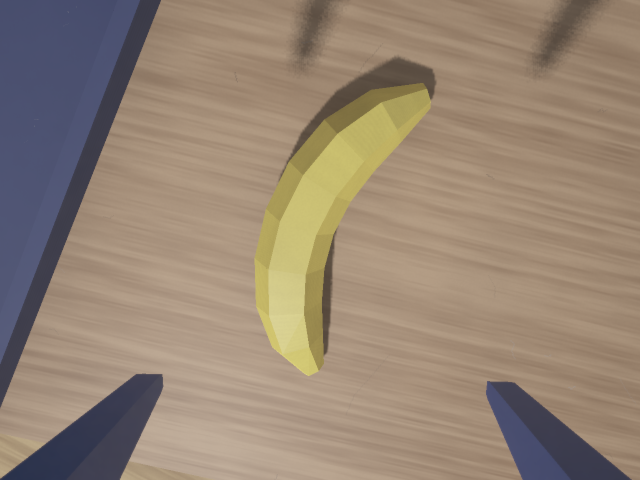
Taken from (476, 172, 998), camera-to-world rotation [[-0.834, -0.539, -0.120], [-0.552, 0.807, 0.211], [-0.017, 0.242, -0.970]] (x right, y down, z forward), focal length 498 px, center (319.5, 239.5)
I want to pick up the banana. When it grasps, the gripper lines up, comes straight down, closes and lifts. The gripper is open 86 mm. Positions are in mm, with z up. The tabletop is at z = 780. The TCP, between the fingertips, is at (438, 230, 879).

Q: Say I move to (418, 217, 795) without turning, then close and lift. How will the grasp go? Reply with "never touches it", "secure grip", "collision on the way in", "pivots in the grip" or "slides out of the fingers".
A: collision on the way in

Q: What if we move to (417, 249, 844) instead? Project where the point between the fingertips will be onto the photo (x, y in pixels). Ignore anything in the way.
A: (346, 402)

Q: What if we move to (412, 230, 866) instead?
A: (397, 405)
